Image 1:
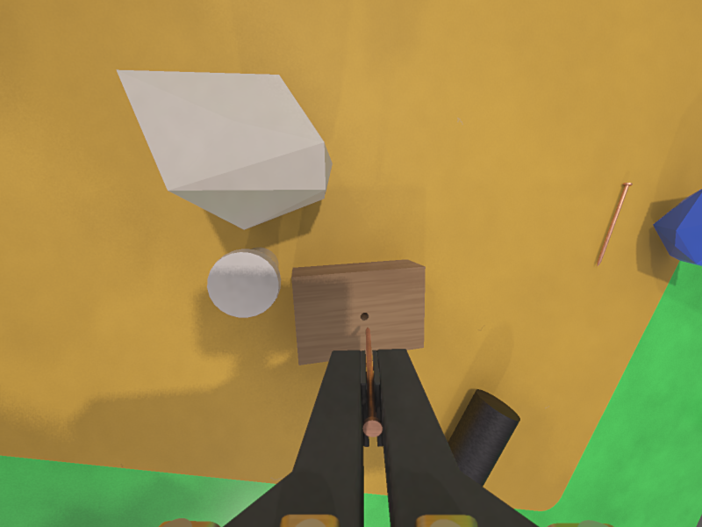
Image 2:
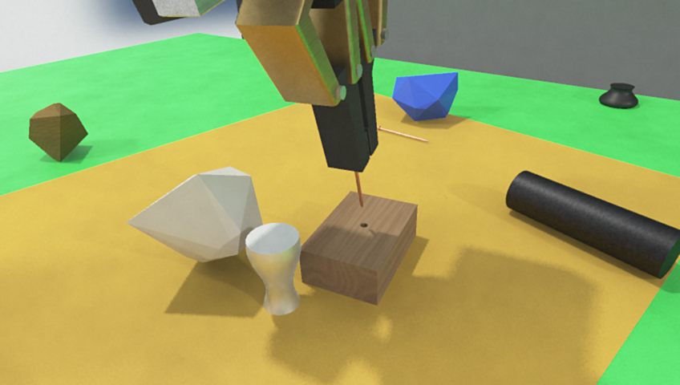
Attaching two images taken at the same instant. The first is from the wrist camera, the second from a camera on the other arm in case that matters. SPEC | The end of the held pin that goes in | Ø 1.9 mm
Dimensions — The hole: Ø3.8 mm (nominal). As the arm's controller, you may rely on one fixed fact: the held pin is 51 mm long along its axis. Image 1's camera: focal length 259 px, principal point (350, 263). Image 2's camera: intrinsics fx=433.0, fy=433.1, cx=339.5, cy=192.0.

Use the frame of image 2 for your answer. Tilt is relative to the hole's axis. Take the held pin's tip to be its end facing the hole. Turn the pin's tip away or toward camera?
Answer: toward
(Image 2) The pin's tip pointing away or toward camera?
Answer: away
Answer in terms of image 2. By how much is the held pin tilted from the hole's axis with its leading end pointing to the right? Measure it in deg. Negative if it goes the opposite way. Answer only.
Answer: 6
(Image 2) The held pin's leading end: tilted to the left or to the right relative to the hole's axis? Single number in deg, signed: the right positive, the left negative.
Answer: 6
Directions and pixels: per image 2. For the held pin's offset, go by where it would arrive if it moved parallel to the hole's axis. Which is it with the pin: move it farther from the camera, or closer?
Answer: Move it farther from the camera, 1.4 mm.
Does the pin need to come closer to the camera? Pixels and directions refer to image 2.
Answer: No.
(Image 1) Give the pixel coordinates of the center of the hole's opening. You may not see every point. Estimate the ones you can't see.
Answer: (364, 316)
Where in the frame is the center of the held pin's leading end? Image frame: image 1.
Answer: (367, 327)
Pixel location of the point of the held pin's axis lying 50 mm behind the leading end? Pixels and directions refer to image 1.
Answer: (372, 424)
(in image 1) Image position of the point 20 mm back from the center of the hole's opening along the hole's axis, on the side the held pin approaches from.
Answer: (377, 336)
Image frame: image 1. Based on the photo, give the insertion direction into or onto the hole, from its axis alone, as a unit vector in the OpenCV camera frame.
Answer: [-0.19, -0.18, 0.96]
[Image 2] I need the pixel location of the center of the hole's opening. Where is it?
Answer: (364, 225)
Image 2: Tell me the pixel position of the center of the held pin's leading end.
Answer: (362, 207)
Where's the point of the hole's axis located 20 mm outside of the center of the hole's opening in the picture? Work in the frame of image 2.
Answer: (363, 191)
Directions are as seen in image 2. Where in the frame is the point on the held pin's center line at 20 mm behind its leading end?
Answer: (357, 177)
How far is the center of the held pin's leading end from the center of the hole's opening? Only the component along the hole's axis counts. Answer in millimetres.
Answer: 11.2 mm
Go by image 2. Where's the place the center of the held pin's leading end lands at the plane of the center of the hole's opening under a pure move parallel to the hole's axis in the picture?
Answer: (362, 226)
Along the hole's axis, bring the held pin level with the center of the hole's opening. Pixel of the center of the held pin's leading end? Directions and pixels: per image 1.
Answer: (361, 316)
